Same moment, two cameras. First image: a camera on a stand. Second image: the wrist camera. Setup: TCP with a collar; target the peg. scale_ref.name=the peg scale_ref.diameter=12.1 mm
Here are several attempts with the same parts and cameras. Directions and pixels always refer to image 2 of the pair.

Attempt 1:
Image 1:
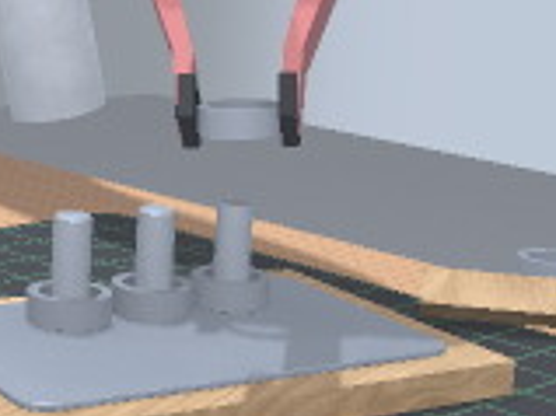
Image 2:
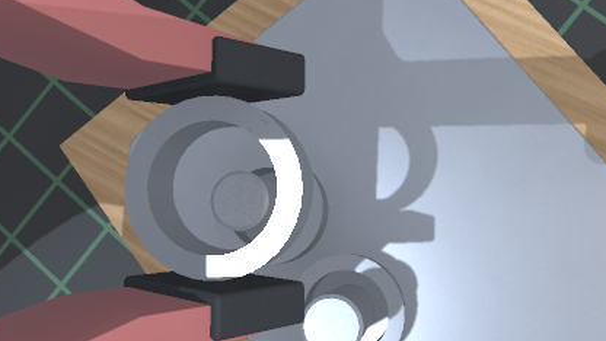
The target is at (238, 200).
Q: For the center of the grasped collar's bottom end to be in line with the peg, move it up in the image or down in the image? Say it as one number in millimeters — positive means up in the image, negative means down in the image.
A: -2
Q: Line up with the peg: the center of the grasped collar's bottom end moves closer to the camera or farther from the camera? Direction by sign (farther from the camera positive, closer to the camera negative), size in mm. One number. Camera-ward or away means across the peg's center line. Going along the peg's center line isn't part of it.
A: 5
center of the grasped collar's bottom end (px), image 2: (231, 188)
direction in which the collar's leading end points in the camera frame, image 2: [0.16, 0.02, 0.99]

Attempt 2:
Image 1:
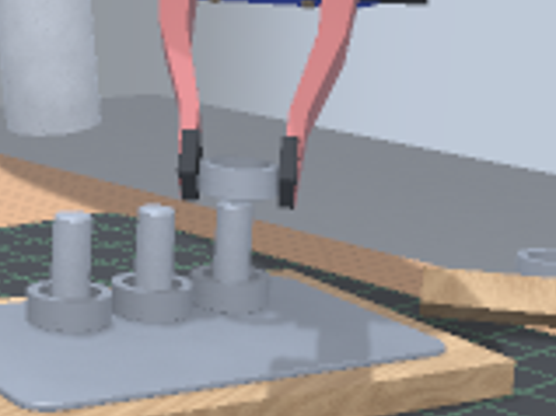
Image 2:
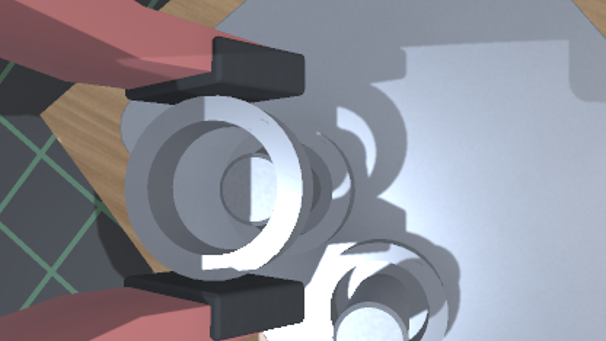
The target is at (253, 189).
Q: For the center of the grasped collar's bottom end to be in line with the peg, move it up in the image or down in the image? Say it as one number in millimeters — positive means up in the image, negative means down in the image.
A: 0
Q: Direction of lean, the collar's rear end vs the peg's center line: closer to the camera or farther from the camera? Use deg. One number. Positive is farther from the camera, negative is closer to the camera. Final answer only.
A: 0
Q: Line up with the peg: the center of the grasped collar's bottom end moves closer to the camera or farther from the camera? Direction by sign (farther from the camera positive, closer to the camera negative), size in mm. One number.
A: -3
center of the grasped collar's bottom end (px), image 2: (231, 188)
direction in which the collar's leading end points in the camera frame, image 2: [0.16, 0.02, 0.99]

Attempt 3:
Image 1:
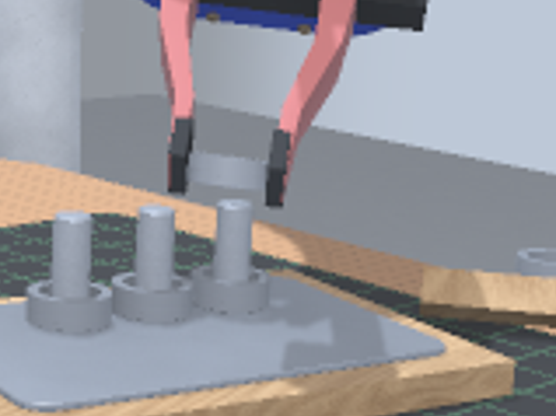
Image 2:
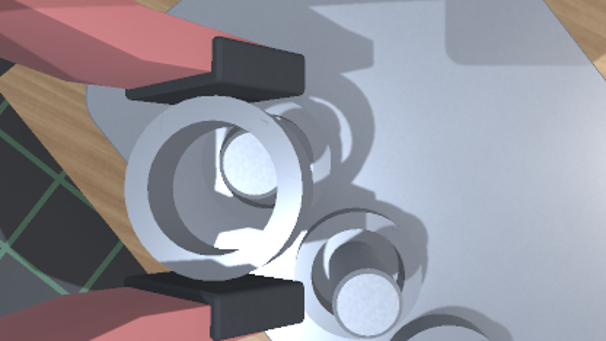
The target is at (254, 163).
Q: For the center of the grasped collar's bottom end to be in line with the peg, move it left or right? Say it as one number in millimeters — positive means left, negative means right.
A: -3
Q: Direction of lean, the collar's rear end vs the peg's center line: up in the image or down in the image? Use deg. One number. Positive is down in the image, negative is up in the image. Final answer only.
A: -3
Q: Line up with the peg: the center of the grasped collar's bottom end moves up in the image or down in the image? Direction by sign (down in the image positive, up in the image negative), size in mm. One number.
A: -4
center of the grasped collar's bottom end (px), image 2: (231, 188)
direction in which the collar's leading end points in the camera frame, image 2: [0.16, 0.02, 0.99]

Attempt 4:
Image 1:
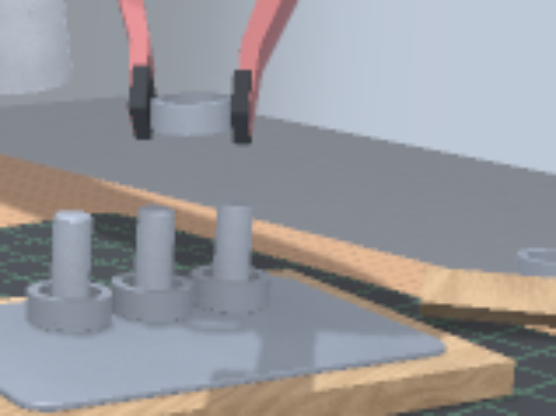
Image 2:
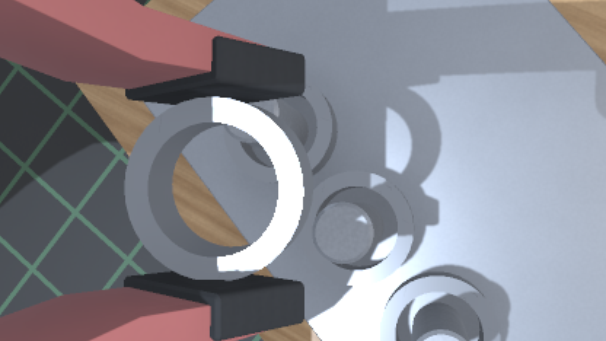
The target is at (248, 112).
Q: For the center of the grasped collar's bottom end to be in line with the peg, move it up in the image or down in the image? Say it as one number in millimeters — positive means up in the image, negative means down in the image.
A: 13
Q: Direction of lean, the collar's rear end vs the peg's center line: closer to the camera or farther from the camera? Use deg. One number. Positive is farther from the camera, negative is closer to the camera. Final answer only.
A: -3
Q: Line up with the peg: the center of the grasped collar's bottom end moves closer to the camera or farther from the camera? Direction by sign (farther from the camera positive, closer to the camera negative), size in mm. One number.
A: 9
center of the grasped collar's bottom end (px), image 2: (230, 185)
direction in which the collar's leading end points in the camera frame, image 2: [0.14, -0.05, 0.99]

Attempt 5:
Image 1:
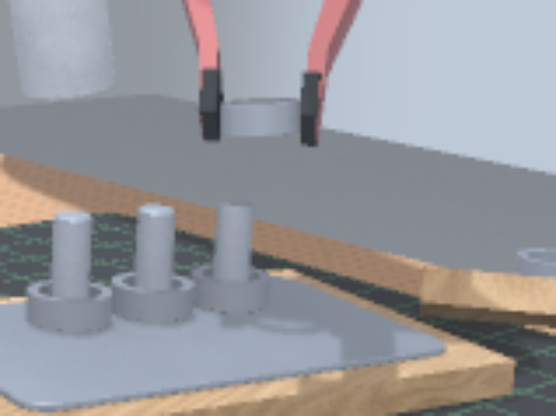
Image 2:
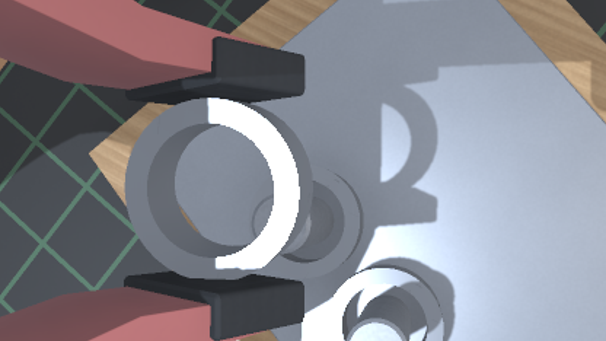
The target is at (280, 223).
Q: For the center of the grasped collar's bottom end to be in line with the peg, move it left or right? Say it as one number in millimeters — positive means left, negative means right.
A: -2
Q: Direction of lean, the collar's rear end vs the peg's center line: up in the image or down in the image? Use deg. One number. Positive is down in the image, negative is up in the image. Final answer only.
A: 7
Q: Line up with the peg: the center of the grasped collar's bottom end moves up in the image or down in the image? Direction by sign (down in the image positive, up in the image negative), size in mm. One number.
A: 7
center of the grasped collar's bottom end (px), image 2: (231, 185)
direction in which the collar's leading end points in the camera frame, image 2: [0.20, -0.07, 0.98]
